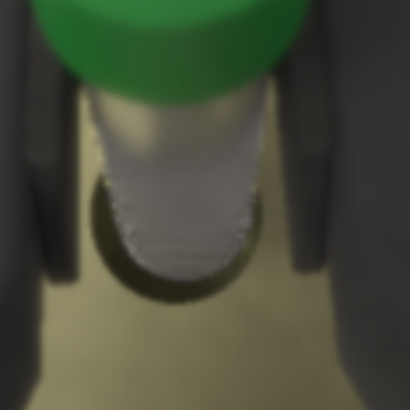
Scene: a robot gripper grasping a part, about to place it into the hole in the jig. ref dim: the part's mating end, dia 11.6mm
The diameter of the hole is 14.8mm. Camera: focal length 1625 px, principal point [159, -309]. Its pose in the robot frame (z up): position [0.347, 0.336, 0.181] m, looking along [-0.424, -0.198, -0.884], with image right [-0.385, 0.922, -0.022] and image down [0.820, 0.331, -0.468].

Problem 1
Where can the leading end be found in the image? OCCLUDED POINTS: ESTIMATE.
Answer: [184, 210]
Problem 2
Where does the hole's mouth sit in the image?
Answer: [175, 212]
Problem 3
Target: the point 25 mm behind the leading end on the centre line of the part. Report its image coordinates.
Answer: [180, 145]
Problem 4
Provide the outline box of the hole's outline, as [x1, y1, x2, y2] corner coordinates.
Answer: [89, 125, 262, 304]
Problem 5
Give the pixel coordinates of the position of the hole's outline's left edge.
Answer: [89, 212]
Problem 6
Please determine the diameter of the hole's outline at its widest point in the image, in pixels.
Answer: 180 px
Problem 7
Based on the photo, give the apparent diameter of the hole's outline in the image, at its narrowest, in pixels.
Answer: 173 px
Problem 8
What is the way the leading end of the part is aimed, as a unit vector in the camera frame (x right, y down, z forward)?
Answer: [0.02, 0.47, 0.88]
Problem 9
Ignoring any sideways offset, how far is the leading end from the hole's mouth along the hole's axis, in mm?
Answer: Hard to tell from nearly end-on: roughly 0 to 9 mm. A look from the side would help.
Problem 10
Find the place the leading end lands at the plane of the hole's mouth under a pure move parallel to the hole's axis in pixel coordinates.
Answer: [184, 211]
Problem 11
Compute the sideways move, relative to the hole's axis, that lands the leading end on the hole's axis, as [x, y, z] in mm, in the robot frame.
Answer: [0.4, -0.6, 0.0]
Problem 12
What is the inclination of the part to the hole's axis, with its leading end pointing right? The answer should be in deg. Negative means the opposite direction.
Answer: 0
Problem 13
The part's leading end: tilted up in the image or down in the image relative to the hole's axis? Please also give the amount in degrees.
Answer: 0 degrees
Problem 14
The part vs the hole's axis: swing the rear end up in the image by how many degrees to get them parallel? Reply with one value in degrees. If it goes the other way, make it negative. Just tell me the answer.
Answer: 0
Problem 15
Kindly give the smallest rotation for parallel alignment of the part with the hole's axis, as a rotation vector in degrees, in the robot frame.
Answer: [0, 0, 0]
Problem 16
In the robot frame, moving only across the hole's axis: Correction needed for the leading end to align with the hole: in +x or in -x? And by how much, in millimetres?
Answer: +x, 0.4 mm
